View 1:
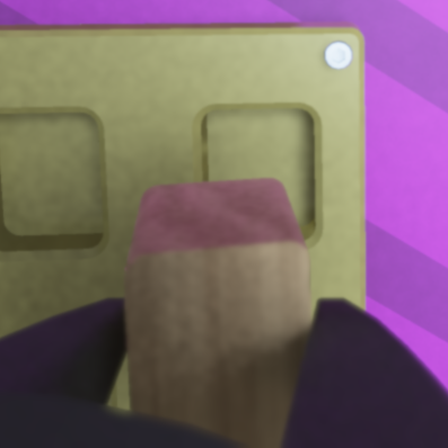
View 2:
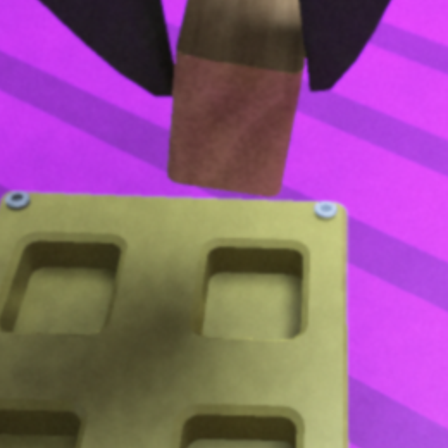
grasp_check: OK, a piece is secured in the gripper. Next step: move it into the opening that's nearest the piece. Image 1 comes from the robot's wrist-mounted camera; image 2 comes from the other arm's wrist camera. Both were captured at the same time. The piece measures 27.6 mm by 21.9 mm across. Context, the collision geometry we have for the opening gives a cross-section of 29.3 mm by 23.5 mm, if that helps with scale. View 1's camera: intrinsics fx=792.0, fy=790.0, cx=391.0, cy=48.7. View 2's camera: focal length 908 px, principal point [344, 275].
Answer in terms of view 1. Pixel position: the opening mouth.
[258, 178]

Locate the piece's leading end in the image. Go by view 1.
[216, 266]

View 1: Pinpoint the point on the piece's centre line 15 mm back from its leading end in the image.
[219, 308]

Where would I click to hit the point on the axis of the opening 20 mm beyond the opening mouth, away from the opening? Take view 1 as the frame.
[250, 210]

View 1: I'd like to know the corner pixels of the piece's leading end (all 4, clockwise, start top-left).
[139, 185], [285, 176], [288, 341], [147, 357]

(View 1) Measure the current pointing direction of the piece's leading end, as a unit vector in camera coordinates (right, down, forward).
[-0.24, -0.12, 0.96]

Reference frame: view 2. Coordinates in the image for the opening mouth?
[252, 286]

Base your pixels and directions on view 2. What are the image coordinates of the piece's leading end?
[229, 145]

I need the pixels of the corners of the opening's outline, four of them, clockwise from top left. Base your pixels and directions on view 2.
[208, 241], [304, 244], [300, 335], [194, 332]

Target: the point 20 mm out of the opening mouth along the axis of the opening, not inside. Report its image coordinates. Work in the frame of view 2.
[249, 223]

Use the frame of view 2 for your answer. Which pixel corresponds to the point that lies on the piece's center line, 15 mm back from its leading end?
[237, 83]

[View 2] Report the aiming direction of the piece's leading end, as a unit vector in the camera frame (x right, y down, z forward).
[-0.19, 0.68, 0.71]

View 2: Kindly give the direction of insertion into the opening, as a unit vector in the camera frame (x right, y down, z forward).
[-0.05, 0.69, 0.72]

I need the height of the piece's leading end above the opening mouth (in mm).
42

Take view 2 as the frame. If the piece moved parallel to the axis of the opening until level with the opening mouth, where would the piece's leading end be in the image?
[237, 290]

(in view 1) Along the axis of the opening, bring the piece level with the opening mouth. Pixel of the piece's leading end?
[242, 185]

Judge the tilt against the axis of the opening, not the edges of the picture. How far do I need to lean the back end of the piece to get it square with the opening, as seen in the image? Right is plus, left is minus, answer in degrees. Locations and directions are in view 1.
-8°

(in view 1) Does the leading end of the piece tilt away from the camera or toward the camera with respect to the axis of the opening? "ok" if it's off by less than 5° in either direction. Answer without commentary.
ok

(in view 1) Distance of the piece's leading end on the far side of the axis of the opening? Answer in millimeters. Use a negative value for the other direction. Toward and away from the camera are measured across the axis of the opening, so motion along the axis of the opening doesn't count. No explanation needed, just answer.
2

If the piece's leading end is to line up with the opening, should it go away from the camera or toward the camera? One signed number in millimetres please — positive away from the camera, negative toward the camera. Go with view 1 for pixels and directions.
-2

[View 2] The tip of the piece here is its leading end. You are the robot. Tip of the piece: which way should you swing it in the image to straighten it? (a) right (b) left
a
